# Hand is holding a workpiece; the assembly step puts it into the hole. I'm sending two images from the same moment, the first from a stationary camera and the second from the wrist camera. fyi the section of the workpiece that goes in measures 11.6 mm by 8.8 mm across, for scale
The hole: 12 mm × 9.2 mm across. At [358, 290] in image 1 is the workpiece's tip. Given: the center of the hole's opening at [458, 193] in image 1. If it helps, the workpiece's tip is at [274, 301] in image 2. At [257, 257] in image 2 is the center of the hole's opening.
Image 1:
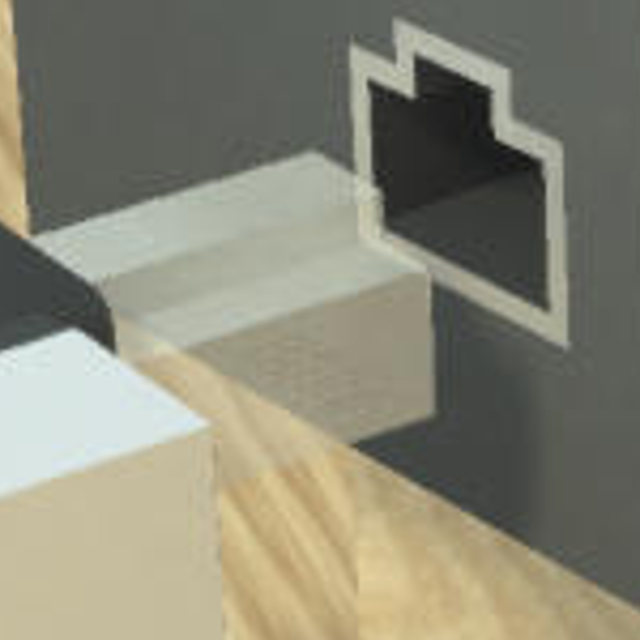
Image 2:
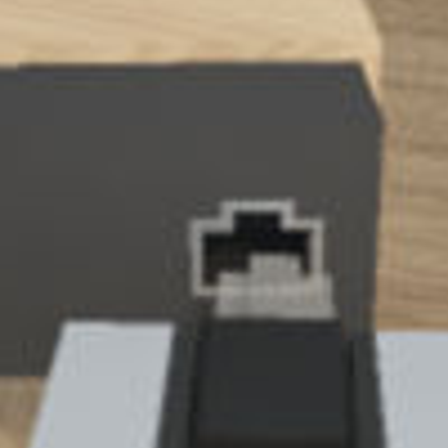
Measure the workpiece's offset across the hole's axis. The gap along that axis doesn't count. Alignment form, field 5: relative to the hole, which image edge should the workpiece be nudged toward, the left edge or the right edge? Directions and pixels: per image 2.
Left edge
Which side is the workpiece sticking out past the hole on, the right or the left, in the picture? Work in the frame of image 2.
right
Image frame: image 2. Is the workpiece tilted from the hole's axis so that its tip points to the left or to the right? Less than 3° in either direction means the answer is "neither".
Right
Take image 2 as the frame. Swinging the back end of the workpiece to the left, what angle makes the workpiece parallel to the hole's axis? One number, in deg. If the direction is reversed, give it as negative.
-4
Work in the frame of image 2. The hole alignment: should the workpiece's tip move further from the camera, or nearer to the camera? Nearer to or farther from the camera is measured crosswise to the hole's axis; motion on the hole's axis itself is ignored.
Nearer
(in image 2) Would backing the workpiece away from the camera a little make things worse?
Yes
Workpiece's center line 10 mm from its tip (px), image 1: [149, 358]
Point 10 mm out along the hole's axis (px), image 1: [266, 262]
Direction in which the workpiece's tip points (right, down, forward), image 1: [0.83, -0.24, 0.50]
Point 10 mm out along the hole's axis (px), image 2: [262, 302]
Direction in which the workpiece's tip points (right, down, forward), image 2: [0.02, -0.41, 0.91]
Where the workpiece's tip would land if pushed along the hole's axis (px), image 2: [270, 272]
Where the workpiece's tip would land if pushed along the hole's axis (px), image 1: [482, 244]
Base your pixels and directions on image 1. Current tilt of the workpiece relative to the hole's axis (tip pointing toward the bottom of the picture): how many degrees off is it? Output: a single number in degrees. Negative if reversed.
2
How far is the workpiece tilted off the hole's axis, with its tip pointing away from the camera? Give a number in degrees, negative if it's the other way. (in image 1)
-4
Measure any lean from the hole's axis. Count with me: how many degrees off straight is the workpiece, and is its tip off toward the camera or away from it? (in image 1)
4 degrees, toward the camera.
